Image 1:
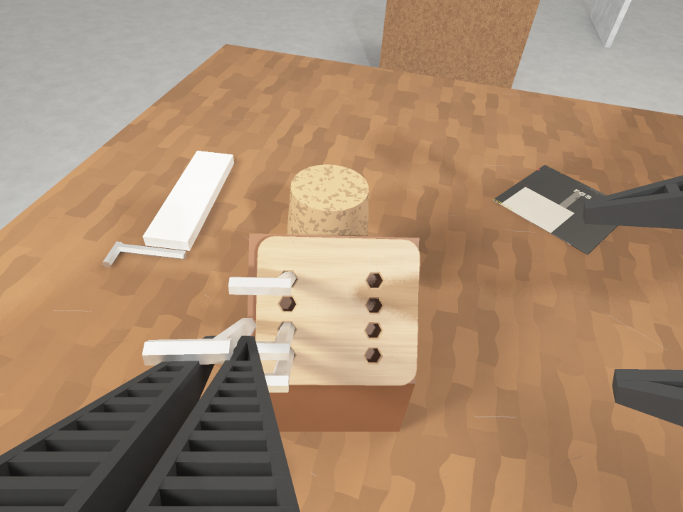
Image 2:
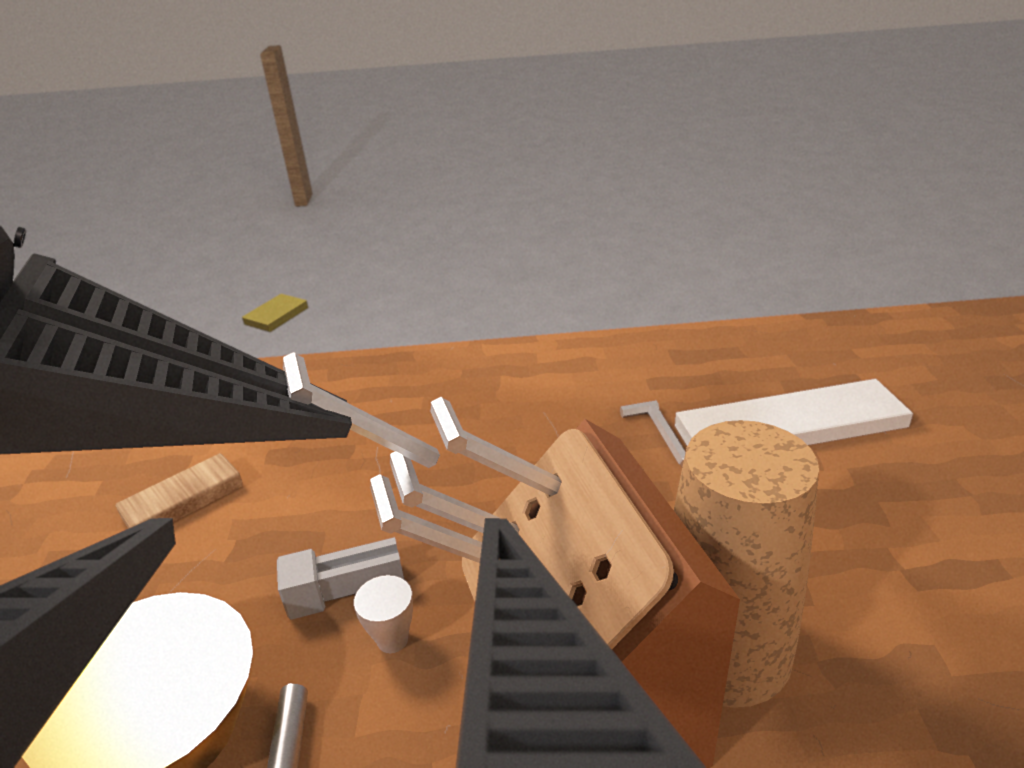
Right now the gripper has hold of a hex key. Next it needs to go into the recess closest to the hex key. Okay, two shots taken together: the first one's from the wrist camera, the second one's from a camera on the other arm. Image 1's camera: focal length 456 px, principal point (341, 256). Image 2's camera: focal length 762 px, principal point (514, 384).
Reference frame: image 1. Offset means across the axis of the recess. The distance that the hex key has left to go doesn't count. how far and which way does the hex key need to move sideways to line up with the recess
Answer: 11.5 mm right
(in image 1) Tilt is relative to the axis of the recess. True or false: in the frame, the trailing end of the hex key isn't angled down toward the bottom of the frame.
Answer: True
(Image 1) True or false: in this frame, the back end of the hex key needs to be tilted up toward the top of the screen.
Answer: False
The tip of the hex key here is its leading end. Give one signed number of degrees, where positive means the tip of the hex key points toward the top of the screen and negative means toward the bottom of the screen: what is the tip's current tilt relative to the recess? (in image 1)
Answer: -2.1
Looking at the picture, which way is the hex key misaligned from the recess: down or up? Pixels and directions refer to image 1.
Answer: Down
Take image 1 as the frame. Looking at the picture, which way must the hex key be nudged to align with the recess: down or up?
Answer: Up
